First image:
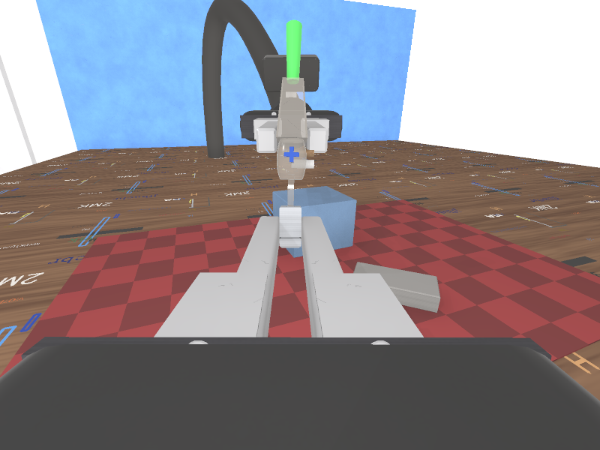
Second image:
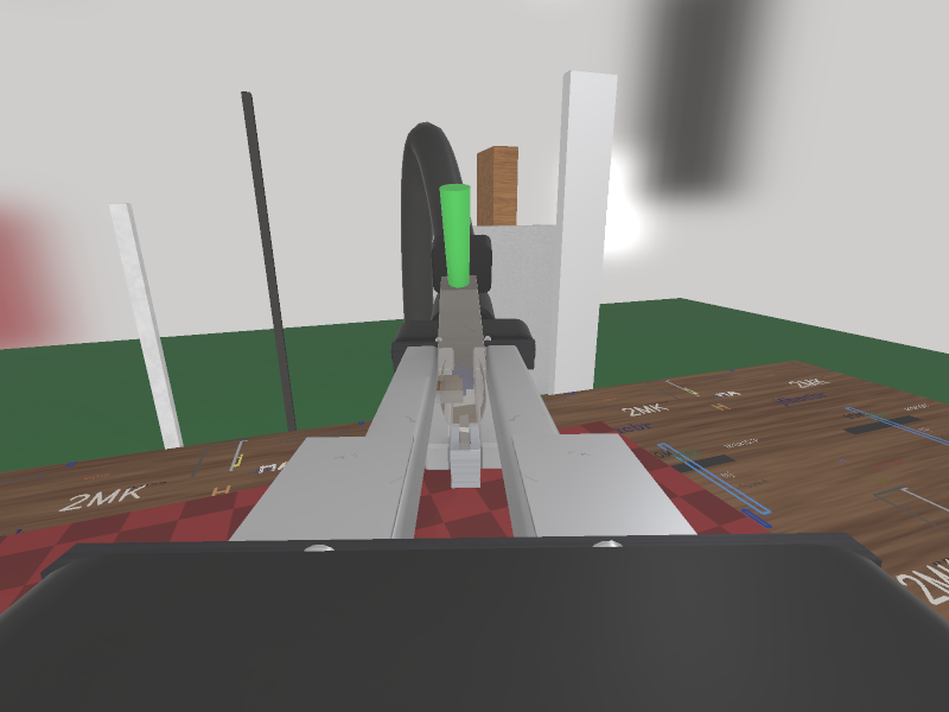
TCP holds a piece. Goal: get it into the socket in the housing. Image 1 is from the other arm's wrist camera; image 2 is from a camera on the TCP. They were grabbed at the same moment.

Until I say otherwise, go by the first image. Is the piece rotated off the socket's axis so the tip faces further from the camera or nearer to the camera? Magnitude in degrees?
0°
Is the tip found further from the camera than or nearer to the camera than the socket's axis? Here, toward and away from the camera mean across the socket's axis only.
Further
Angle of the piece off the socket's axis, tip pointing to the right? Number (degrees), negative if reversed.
-1
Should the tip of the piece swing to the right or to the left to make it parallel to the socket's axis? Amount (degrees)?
Right, 1°
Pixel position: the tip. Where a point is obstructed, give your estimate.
(290, 205)
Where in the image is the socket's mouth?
(290, 206)
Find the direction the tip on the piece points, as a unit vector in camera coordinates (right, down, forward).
[-0.02, 0.99, 0.12]
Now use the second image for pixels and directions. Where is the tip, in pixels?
(465, 444)
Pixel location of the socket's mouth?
(464, 436)
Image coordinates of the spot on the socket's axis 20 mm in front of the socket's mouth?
(464, 399)
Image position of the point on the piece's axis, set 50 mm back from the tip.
(461, 343)
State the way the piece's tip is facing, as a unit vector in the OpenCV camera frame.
[0.03, 0.86, 0.51]
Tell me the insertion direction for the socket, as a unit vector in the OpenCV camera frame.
[0.02, 0.86, 0.52]
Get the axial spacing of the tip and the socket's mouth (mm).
0.2 mm
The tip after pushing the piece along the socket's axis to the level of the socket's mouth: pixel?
(465, 444)
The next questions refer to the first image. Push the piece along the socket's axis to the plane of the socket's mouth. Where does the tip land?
(290, 205)
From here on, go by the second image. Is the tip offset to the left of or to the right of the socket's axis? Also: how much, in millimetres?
0.0 mm
